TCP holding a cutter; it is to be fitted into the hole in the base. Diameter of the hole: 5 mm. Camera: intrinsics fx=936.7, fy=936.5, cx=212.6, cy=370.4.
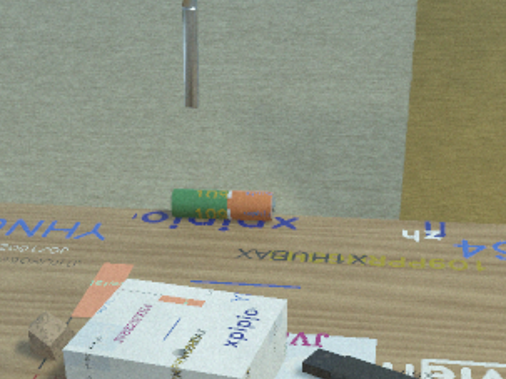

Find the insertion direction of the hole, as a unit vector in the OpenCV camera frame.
[0.03, 0.84, 0.54]

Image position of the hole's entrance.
(179, 352)

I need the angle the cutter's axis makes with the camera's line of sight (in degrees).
71°

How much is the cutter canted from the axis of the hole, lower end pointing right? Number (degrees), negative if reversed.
-1

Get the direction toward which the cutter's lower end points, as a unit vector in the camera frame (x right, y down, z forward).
[0.01, 0.82, 0.58]

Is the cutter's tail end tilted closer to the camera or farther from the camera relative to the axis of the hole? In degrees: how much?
Closer, 3°

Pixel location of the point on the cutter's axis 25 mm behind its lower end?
(190, 16)

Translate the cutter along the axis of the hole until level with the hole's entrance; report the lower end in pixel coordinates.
(202, 353)

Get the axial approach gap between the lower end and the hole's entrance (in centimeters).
8.29 cm

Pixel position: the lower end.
(192, 106)

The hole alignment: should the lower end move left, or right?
Left

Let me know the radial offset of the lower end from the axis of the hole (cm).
0.78 cm
